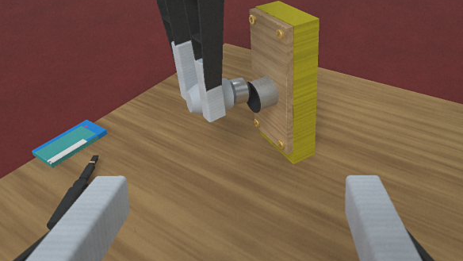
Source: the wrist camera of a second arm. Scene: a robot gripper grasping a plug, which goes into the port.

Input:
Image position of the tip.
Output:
[246, 89]
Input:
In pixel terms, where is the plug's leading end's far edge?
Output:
[243, 90]
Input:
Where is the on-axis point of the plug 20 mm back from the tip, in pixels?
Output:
[219, 95]
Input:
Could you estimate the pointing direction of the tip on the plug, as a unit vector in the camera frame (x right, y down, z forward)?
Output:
[0.89, -0.16, 0.42]
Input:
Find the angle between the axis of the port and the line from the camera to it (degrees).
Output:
65
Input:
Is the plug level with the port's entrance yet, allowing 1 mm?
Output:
yes
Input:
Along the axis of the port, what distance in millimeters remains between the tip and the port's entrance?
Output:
1 mm
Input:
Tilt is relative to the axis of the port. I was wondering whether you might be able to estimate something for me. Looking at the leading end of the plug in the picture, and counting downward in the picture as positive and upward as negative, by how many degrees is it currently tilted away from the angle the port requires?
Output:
+7°
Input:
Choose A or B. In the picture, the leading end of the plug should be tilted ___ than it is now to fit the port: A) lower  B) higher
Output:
B
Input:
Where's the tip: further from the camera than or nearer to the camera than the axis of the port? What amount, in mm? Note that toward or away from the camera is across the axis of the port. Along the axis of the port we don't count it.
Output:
1 mm further
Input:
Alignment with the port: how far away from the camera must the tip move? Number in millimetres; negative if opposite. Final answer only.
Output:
-1
